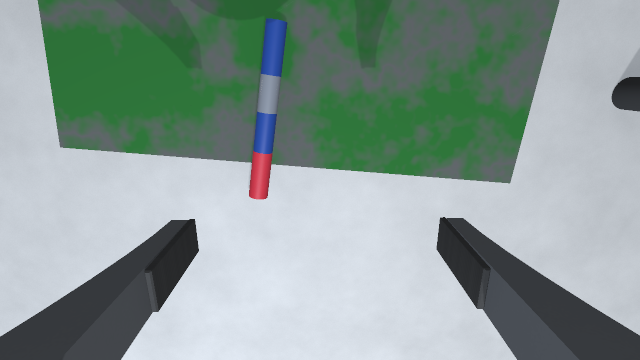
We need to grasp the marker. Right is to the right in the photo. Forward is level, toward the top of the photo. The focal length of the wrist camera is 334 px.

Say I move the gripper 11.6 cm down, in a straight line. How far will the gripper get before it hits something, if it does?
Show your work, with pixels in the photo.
Path of the gripper's tip: [317, 234] to [317, 163]
Height above the table: 15.5 cm to 3.8 cm
Nothing is in the way.
Answer: All the way

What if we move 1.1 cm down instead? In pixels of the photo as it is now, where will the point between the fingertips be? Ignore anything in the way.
[317, 223]

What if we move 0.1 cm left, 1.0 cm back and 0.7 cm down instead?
[315, 247]

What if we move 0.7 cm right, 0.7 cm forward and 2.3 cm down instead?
[332, 199]

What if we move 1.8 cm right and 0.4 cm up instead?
[362, 238]

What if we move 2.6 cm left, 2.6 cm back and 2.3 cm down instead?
[265, 259]

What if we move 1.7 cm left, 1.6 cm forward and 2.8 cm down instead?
[281, 177]

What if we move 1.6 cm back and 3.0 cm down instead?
[317, 235]

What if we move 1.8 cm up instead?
[318, 256]
